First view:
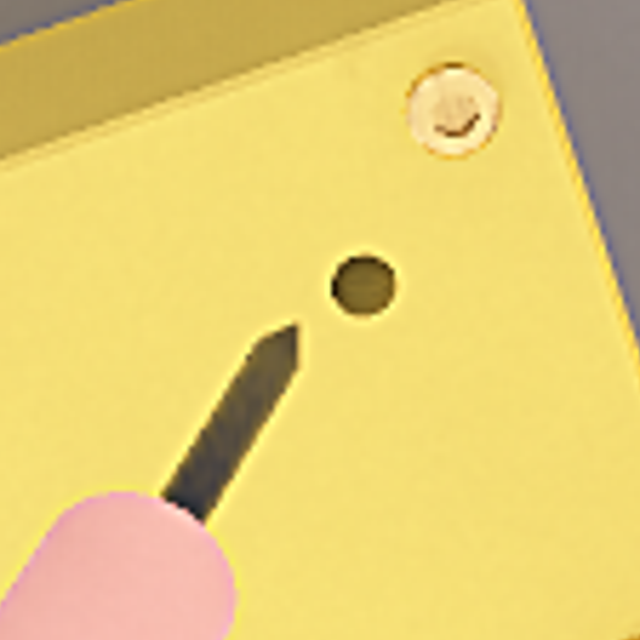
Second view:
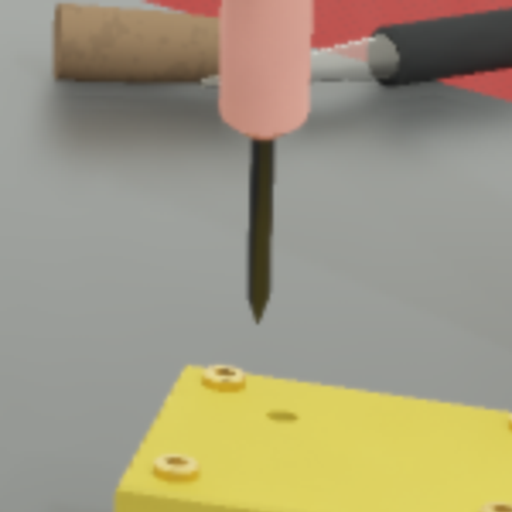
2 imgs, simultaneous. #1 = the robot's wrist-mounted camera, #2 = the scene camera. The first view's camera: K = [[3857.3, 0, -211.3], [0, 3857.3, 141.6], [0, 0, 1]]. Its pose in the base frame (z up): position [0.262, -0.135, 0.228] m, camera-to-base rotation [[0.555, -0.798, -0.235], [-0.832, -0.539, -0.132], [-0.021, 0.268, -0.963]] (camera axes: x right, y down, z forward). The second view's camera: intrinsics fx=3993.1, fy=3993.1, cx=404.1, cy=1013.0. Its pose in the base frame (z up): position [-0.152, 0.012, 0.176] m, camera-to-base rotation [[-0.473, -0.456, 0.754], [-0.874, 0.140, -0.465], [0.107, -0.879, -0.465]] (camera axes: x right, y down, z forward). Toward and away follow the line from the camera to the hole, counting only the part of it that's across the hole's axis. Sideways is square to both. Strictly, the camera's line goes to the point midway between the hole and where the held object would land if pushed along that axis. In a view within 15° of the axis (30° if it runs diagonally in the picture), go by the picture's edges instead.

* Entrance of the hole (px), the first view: [363, 285]
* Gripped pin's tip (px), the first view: [295, 325]
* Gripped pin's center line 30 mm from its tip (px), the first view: [128, 597]
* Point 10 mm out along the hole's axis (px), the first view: [387, 344]
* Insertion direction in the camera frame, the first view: [0.02, -0.27, 0.96]
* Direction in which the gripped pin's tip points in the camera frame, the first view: [0.36, -0.37, 0.85]
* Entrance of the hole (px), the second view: [282, 416]
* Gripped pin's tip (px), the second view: [257, 322]
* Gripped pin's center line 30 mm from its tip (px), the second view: [264, 97]
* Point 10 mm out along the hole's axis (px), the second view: [290, 331]
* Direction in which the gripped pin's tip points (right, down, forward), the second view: [-0.05, 0.65, 0.76]
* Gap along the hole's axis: 0.0118 m
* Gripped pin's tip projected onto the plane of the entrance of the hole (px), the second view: [248, 424]
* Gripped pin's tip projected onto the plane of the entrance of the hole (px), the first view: [273, 258]
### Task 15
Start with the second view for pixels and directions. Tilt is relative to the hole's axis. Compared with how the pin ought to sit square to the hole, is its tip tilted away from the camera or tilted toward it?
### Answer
Away from the camera
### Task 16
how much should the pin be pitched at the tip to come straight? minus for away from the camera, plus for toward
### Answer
+21°
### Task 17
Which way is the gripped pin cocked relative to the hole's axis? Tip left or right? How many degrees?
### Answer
Right, 3°
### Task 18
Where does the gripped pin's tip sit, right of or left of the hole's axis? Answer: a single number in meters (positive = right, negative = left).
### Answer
-0.0037
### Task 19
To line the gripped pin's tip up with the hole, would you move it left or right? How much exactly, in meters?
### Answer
Right, 0.0037 m
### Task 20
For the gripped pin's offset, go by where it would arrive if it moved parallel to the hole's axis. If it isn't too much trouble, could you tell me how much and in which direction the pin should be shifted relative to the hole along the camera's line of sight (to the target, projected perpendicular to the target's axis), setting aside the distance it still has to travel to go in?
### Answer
3.7 mm away from the camera
